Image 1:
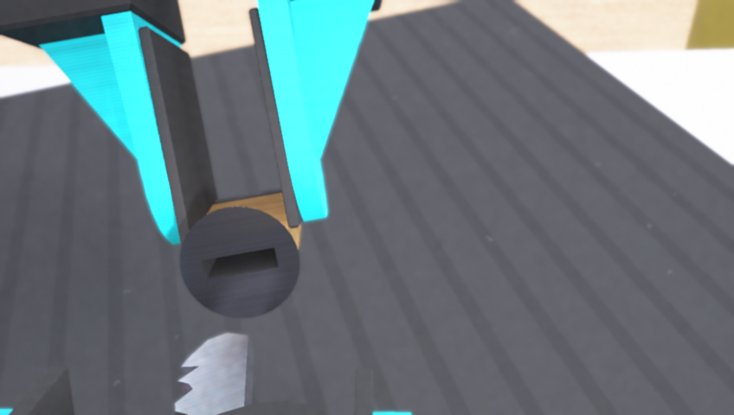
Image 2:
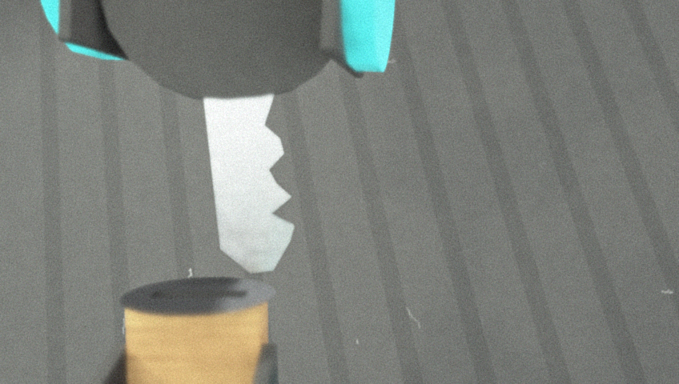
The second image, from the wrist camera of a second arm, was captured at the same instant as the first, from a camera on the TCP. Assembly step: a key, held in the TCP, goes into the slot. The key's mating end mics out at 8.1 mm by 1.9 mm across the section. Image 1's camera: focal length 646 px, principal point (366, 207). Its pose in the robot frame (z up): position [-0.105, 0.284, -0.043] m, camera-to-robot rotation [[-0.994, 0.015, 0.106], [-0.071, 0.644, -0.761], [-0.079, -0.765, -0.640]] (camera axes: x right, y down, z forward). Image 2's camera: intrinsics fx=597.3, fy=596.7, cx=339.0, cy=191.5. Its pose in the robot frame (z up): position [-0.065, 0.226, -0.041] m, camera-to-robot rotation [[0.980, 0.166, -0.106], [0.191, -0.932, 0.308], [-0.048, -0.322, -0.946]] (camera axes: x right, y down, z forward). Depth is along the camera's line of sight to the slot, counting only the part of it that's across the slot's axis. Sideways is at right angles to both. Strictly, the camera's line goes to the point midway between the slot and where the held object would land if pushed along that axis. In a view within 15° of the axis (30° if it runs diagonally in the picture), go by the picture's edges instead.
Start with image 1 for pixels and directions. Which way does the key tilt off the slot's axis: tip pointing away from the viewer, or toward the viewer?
away
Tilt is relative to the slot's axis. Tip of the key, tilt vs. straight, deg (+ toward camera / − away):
-3°
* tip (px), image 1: (220, 342)
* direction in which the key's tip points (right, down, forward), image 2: [0.09, 0.99, 0.08]
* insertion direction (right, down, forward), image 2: [0.00, 1.00, 0.08]
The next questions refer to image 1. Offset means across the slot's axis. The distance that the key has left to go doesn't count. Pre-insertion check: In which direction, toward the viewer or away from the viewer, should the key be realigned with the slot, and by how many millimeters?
Toward the viewer, 10.5 mm
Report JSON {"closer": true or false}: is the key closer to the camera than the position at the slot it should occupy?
{"closer": false}
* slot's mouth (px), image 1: (240, 263)
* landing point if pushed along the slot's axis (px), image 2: (261, 272)
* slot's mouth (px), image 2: (199, 294)
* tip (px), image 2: (261, 270)
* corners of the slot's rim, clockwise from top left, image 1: (201, 260), (274, 247), (278, 267), (206, 280)
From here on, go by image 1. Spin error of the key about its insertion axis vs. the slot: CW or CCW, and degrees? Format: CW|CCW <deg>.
CCW 9
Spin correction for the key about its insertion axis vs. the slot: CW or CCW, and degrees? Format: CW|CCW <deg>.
CW 9
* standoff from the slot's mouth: 0.3 mm
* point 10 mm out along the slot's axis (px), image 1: (227, 298)
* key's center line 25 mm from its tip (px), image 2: (237, 38)
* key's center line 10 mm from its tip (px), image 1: (213, 385)
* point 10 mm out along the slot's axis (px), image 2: (197, 188)
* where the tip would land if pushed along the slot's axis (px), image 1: (220, 341)
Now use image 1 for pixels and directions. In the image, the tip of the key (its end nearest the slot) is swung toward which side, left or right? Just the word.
left
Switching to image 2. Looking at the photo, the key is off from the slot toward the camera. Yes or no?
No
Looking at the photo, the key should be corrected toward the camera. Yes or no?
Yes
